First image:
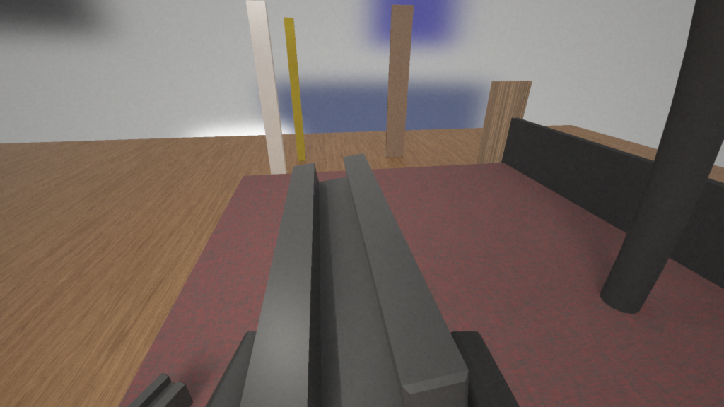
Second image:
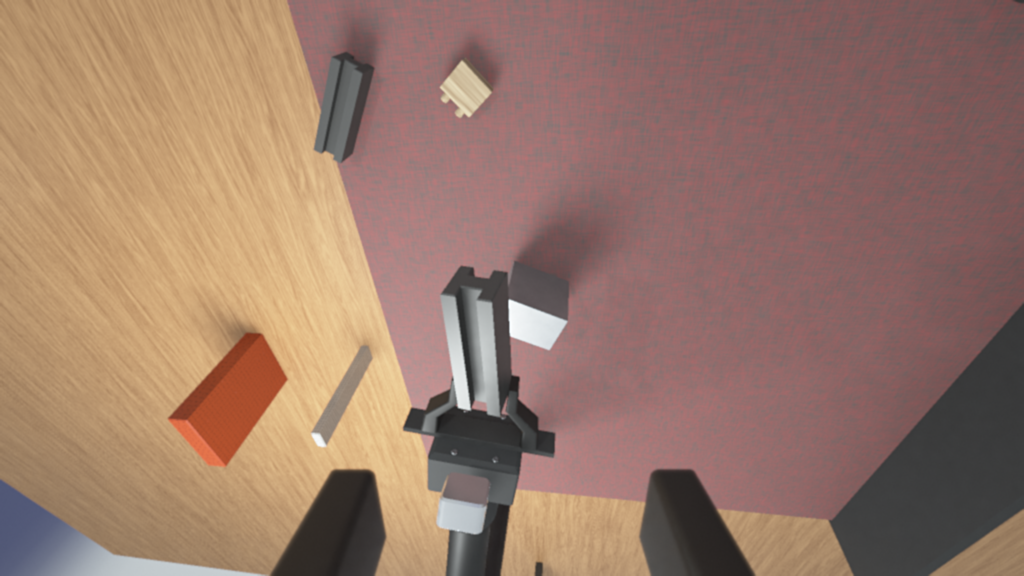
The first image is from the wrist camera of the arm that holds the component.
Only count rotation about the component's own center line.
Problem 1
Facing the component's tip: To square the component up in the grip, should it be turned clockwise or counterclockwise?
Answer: counterclockwise
